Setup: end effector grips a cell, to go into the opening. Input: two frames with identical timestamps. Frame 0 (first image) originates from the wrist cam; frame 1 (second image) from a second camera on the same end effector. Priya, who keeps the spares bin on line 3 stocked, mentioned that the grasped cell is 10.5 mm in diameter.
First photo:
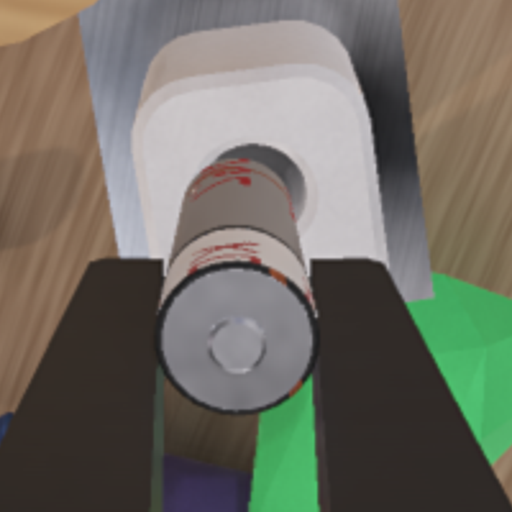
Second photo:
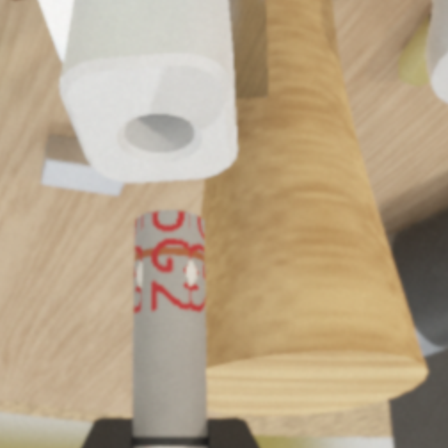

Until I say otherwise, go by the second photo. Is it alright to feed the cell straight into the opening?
No. Tilt the cell's back end 9° toward the viewer, pivoting on its tip. Move the cell 1.8 mm to the left and 3.0 mm toward the viewer. Then push it straight in.
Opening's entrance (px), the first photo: (253, 197)
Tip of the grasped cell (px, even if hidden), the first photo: (236, 212)
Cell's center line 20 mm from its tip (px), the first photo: (236, 258)
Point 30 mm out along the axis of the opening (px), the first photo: (259, 315)
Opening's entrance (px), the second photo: (159, 139)
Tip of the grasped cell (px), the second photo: (169, 220)
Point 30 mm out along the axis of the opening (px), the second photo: (156, 321)
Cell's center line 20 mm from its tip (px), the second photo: (169, 352)
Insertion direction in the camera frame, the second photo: [-0.04, -0.86, 0.51]
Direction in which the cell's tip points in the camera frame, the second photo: [-0.03, -0.93, 0.37]
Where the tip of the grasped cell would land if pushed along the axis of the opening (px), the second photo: (170, 150)
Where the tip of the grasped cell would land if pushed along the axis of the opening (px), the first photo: (236, 170)

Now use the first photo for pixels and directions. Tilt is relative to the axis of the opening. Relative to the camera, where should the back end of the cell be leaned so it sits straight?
Away from the camera

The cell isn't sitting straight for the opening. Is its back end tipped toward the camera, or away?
Toward
